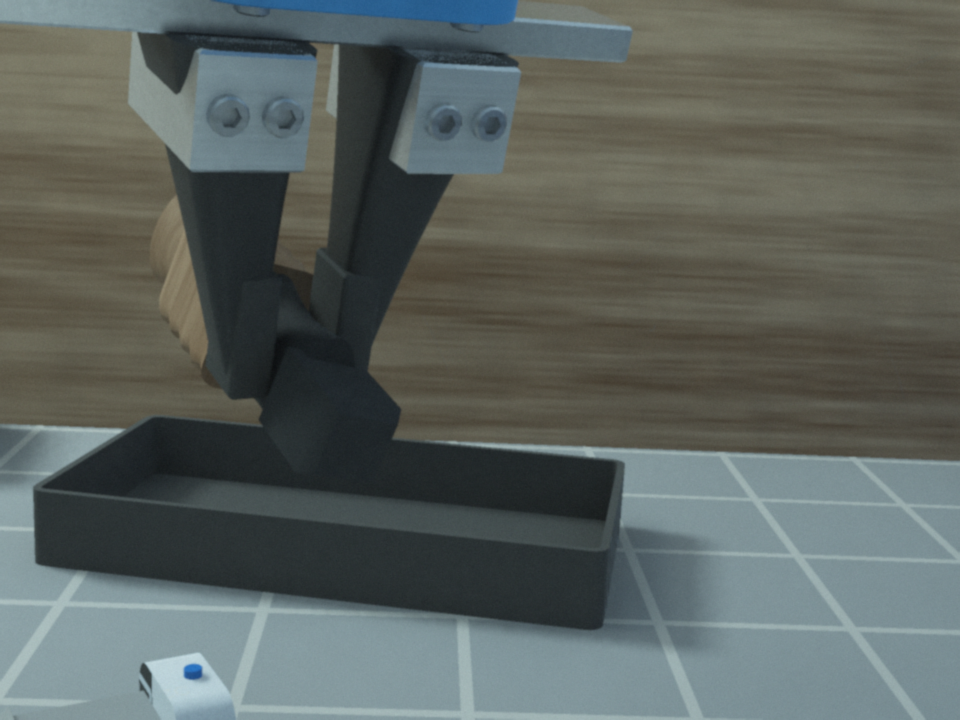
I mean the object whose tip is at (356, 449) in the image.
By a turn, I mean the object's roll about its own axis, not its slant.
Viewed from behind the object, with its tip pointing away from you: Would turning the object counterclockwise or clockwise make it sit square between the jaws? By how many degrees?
15° clockwise

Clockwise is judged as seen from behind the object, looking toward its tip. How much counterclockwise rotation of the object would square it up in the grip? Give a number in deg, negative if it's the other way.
-15

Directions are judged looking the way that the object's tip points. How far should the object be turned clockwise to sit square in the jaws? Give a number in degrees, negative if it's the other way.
15

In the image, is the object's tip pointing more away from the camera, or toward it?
toward

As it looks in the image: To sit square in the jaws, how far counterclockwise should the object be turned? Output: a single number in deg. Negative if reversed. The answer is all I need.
15
